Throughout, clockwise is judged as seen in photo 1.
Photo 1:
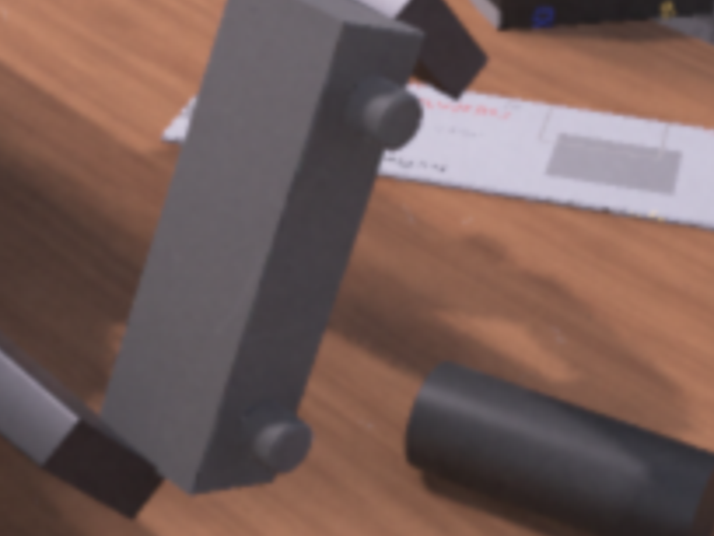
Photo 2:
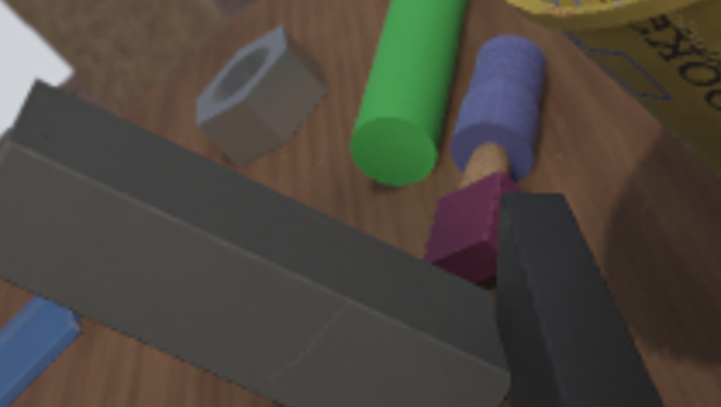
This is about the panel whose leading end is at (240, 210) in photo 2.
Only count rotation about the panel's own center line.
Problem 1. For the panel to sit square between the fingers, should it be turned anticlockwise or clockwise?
Clockwise
